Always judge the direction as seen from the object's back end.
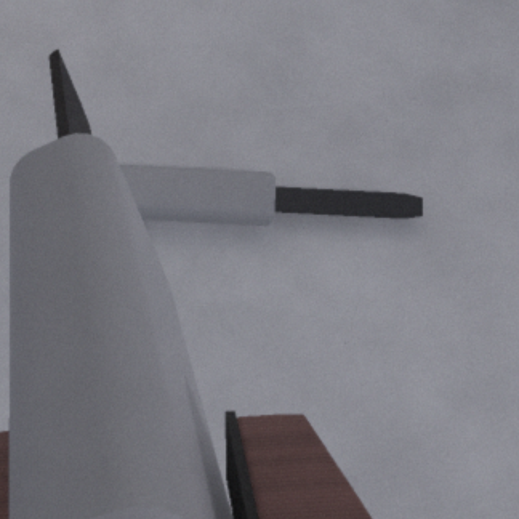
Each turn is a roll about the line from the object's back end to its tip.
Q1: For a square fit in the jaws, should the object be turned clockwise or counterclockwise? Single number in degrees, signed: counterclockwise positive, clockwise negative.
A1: -19
